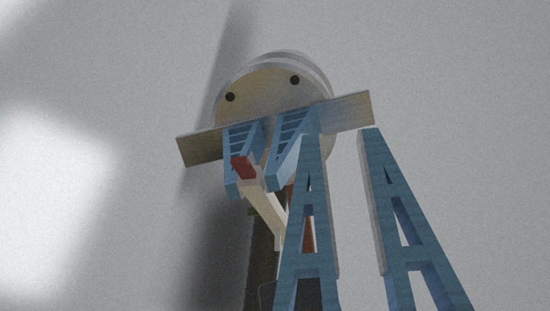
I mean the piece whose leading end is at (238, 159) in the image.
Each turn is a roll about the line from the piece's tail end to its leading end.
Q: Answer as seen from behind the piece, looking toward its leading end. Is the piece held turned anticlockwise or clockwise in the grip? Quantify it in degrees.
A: 7° anticlockwise
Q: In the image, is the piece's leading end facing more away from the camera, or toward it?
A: Toward
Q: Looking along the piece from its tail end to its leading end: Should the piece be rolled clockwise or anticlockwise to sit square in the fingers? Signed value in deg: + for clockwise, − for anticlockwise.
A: 7
